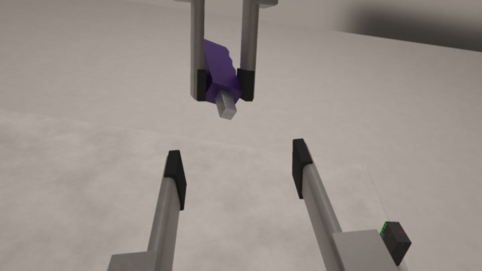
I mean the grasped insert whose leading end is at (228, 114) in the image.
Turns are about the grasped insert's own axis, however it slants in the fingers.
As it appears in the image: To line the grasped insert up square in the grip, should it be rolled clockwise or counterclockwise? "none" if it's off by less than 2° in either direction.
Counterclockwise
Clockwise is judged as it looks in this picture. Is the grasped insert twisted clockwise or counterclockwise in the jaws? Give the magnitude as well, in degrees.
Clockwise, 20°
